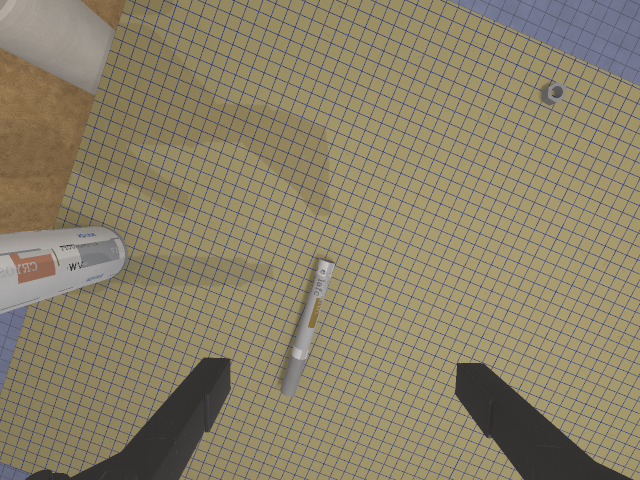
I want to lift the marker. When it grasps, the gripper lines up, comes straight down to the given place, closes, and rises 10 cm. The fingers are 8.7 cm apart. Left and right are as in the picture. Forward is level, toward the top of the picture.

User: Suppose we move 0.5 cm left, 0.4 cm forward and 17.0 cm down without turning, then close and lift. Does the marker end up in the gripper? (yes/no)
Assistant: no

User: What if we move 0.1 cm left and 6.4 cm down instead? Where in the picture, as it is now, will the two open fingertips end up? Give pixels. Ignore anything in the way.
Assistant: (261, 314) and (406, 317)

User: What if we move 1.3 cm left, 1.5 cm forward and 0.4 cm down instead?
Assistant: (200, 331) and (420, 335)

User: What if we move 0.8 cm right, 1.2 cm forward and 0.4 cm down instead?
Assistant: (252, 339) and (472, 344)

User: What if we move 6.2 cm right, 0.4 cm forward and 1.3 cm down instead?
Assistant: (383, 347) and (586, 351)

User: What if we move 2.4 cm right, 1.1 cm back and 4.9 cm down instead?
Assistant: (301, 344) and (458, 347)

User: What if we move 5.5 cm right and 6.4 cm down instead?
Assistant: (354, 315) and (499, 318)

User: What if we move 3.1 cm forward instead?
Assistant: (228, 295) and (459, 300)
